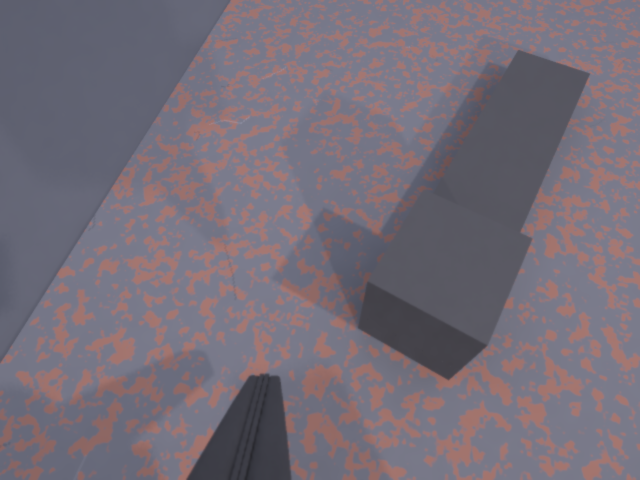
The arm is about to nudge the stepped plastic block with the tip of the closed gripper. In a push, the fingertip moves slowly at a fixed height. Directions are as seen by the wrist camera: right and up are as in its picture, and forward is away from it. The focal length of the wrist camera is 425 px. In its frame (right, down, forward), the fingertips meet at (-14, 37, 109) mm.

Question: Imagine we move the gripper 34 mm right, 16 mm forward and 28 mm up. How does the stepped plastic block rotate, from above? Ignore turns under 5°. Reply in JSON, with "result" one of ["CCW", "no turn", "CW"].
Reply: {"result": "no turn"}
